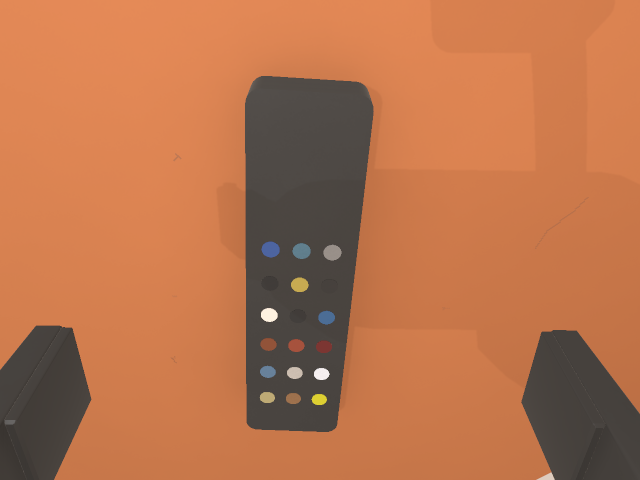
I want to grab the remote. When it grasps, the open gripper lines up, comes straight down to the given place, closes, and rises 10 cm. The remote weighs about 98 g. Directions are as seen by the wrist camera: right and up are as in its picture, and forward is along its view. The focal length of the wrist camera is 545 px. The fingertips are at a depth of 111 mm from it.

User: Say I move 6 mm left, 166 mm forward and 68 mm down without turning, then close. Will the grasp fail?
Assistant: Yes.

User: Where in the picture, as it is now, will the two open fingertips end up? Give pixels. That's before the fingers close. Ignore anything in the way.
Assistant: (214, 422) and (393, 423)

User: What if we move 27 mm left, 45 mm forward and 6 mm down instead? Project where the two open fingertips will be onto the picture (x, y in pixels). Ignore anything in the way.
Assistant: (57, 347) and (376, 350)

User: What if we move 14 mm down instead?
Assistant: (83, 432) and (530, 434)

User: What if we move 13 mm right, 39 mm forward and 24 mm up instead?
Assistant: (193, 242) and (524, 246)

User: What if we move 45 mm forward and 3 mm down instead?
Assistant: (152, 337) and (469, 339)
